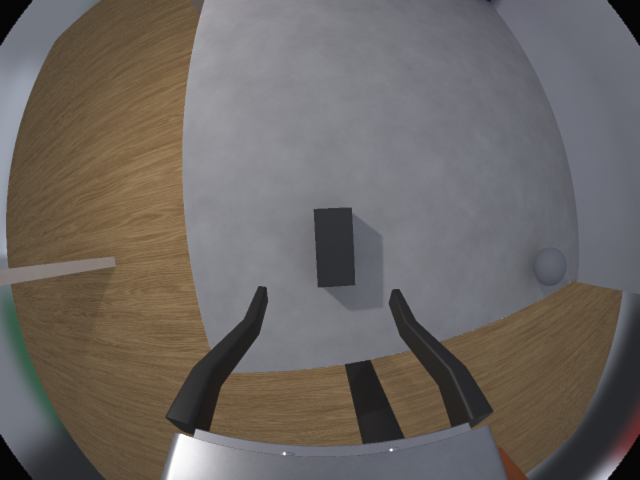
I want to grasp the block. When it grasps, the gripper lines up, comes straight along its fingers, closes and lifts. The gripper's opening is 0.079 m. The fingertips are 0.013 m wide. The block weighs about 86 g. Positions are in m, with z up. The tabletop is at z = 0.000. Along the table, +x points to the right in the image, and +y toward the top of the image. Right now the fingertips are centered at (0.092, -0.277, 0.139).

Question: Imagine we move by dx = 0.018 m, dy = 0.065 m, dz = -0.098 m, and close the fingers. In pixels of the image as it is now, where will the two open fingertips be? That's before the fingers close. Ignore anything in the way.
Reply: (303, 208) and (378, 211)

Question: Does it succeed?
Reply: No.
